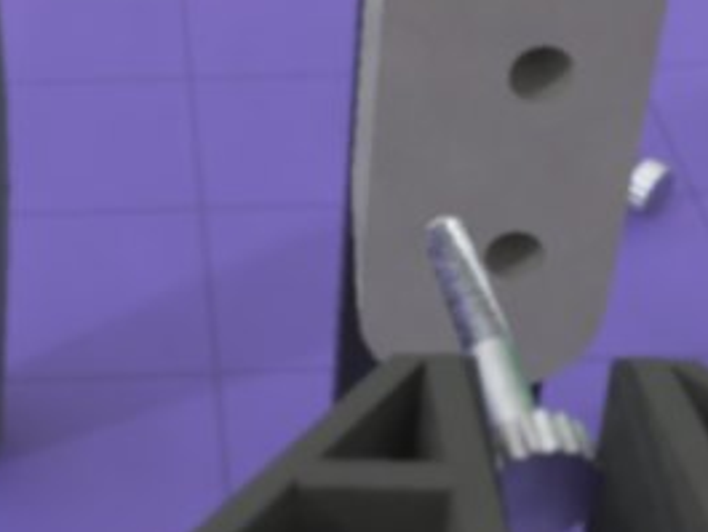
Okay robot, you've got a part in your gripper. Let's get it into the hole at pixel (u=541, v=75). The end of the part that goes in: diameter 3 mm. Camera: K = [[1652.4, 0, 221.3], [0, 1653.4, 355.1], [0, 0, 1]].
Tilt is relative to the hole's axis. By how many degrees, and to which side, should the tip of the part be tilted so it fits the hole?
8° to the right
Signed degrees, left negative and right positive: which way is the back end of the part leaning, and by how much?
+8°
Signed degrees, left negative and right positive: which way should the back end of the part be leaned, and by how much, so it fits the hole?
-8°
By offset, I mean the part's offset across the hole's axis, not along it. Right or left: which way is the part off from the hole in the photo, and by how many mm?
Left, 7.9 mm
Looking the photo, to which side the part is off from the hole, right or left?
Left
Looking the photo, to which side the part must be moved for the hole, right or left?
Right
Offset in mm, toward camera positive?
-3.5 mm
